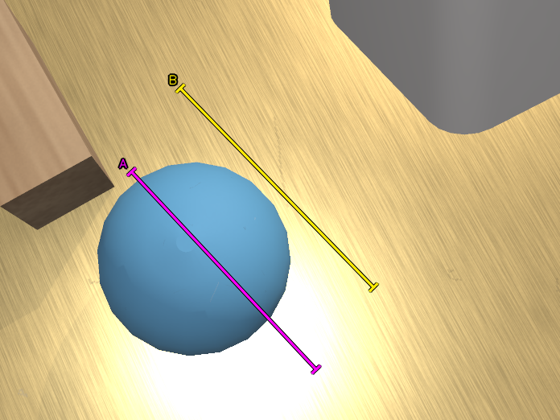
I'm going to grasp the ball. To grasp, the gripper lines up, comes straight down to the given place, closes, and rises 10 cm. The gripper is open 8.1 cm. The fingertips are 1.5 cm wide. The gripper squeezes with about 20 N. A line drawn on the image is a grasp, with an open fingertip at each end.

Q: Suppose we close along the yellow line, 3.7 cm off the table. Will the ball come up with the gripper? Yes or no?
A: No
